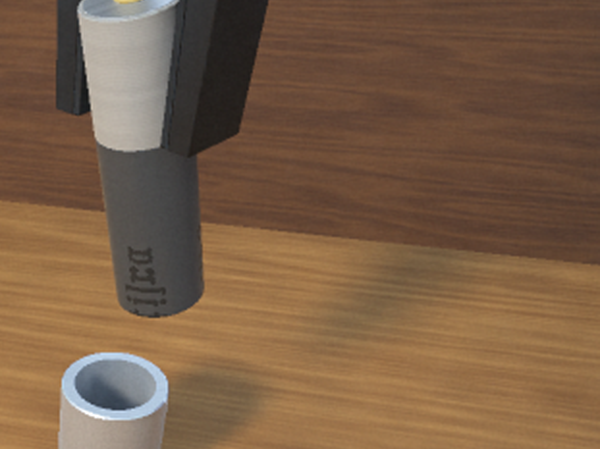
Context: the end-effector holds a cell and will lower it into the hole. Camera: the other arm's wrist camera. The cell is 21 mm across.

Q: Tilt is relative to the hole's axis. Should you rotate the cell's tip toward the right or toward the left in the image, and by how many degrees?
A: Toward the left, 10.2°
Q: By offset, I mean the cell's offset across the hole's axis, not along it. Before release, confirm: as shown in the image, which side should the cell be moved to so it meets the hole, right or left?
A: Left
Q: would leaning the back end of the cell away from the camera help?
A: yes
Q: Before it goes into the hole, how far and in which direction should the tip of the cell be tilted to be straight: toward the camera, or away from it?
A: 4.1° toward the camera
